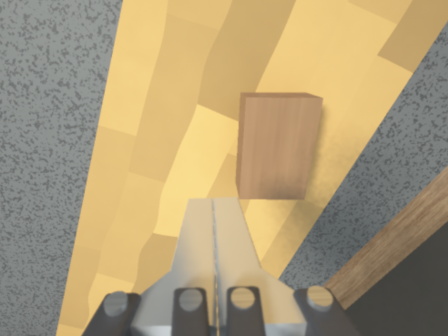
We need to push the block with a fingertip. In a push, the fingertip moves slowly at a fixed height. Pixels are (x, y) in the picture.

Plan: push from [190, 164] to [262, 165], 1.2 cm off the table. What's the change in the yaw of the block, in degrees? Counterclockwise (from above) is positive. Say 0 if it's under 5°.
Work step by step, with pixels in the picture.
In the picture, it goes mostly right.
The center of mass is at [272, 146].
The push's line passes below the center of mass.
Pushing right, below the center of mass, turns it counterclockwise.
Answer: 24
